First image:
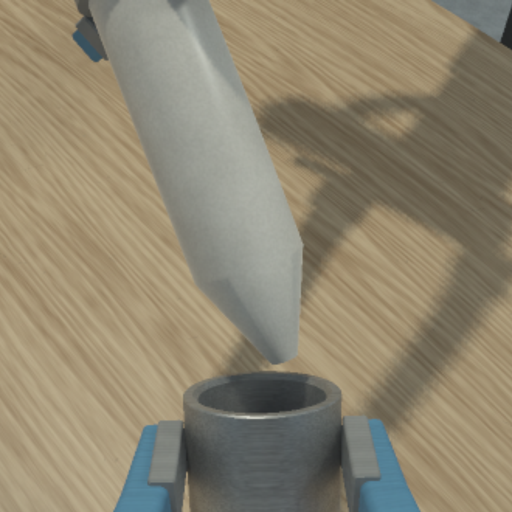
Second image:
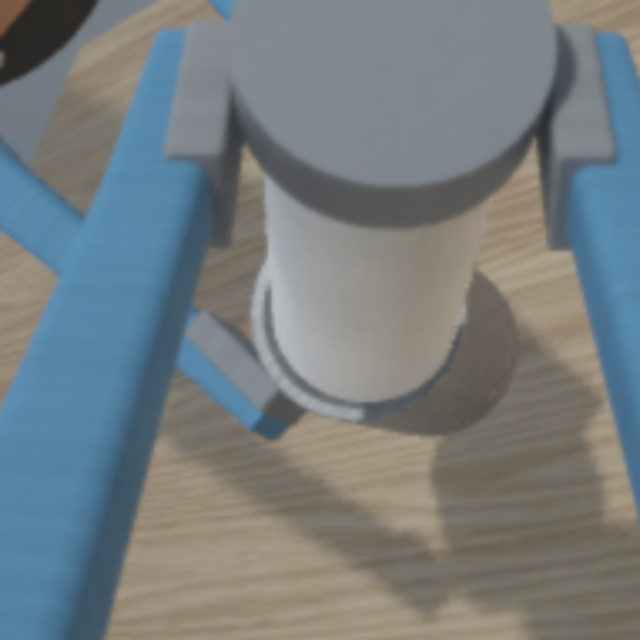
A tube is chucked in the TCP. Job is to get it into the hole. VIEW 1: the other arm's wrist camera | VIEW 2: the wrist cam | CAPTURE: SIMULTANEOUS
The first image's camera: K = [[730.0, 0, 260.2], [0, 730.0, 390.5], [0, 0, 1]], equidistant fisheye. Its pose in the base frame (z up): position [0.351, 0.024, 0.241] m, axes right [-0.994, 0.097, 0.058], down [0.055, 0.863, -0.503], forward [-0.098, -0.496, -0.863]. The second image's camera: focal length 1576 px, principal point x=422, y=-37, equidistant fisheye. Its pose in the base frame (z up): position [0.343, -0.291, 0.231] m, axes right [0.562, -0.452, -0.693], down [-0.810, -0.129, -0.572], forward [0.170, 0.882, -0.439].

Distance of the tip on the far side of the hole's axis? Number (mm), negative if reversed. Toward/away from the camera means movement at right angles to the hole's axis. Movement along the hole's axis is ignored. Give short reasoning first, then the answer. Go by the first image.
The first image: tip at x=284, y=359, hole at x=262, y=391
The second image: tip at x=360, y=362, hole at x=356, y=310
Let g be the gap along the axis, d the offset away from the first image's camera, and s the offset to the right in the first image
s ≈ 5.6 mm
In the first image it looks 7.7 mm out along the axis: 0.96 g + 0.29 d = 7.7
In the second image it looks -4.4 mm out along the axis: 0.26 g - 0.93 d + 0.24 s = -4.4
Solving: g = 5.7 mm, d = 7.8 mm
Answer: 7.8
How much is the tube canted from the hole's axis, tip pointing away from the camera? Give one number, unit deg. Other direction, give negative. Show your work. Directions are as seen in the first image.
If it were straight, the tube would be seen about 76° from end-on
It's seen about 79° from end-on
Its tail end leans 79 - 76 = 3° away from the camera, so its tip points toward the camera
Answer: -3
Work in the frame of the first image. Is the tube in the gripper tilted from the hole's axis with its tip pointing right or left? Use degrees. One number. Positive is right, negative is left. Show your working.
Tip at x=284, y=359
50 mm back along its center line: x=212, y=167
If it were straight, that would be at x=280, y=153
The difference has a component of 69.2 px left
At about 4.23 px/mm, that's 69.2 / 4.23 = 16.4 mm
Its tail end leans asin(16.4 / 50) = 19° that way, so its tip points right
Answer: 19
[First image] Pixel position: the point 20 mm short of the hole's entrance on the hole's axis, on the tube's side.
x=260, y=308
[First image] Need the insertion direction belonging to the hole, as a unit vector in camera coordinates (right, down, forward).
[0.02, 0.96, 0.29]
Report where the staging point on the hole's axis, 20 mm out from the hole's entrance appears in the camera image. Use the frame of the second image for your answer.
x=327, y=295
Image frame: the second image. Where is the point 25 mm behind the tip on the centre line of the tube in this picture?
x=365, y=313
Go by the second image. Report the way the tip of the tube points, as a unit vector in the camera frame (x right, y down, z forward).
[-0.07, 0.53, 0.85]
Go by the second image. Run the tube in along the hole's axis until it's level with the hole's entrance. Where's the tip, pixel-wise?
x=368, y=365
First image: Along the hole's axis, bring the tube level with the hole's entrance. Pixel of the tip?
x=284, y=381
